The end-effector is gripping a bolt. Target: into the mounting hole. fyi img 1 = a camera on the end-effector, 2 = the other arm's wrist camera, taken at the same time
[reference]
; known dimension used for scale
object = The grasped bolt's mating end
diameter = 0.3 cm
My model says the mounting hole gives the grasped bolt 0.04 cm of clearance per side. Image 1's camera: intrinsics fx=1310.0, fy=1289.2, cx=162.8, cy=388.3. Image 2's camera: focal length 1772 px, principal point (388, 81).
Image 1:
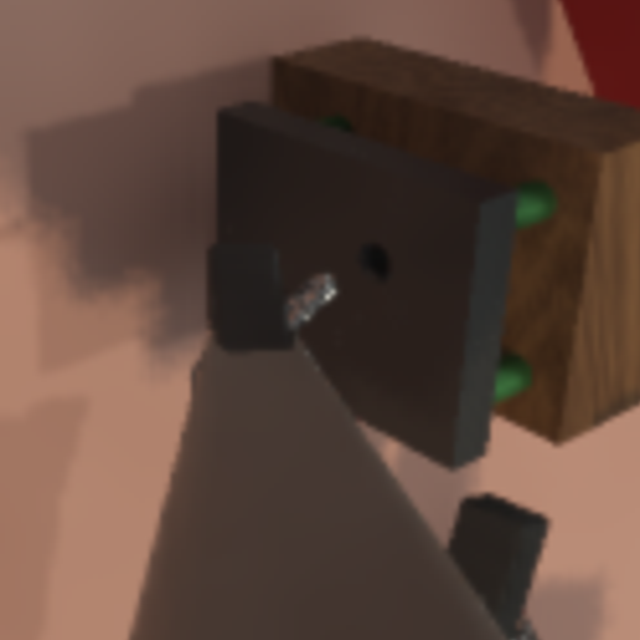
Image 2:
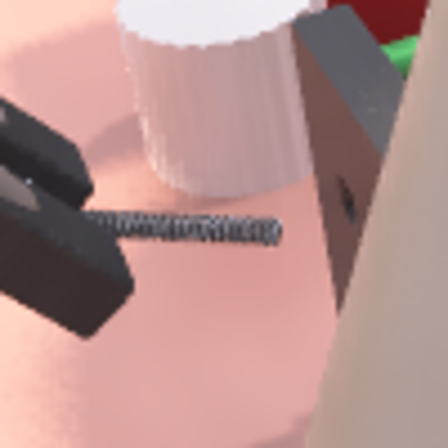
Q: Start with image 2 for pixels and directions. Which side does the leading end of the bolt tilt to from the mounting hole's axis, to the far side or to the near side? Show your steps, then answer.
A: If it were straight, the bolt would be seen about 81° from end-on
It's seen about 66° from end-on
Its back end leans 81 - 66 = 15° to the near side, so its leading end points to the far side
=> far side
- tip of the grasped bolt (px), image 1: (324, 284)
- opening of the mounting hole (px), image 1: (374, 263)
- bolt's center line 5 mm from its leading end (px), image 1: (307, 301)
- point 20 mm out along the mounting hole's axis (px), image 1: (245, 309)
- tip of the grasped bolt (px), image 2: (277, 232)
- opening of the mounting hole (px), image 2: (347, 200)
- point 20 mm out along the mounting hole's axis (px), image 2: (153, 263)
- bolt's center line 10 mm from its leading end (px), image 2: (181, 228)
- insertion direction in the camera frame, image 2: [0.93, -0.28, 0.24]
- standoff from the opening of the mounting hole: 7.6 mm
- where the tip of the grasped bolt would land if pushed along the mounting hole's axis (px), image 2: (350, 209)
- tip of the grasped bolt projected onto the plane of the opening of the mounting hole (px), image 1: (371, 267)
